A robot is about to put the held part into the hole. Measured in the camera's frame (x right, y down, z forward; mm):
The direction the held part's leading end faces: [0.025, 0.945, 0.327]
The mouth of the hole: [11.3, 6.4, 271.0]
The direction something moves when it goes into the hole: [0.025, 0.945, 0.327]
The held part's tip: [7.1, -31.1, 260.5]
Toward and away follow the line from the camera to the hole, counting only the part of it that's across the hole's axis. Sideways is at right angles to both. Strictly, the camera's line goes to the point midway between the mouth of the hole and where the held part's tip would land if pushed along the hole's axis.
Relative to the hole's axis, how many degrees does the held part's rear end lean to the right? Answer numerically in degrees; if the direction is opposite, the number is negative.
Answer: 0.0

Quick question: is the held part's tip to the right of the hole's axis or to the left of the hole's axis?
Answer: Left

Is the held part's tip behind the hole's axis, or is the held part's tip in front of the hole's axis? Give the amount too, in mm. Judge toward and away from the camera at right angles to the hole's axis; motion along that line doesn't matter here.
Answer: 2 mm behind
